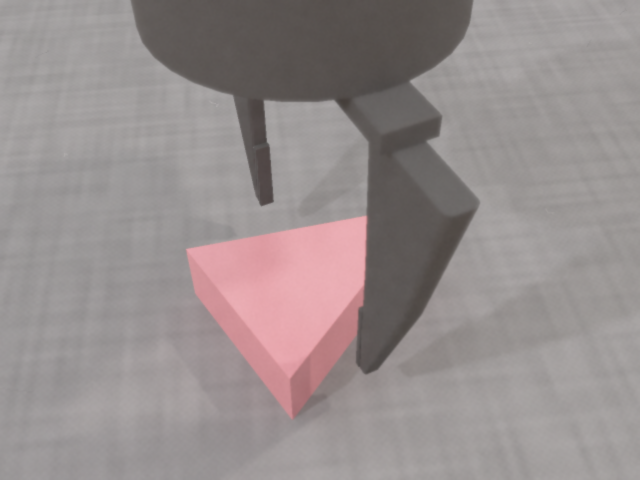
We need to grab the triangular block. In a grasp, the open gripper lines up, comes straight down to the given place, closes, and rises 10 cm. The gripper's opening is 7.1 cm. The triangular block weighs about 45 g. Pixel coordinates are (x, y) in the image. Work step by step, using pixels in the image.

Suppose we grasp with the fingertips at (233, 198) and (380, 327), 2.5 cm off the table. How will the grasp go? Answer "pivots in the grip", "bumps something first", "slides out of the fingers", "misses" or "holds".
Way in: clear.
Between the pads: nothing. They close 0.3 cm short of it.
Answer: misses
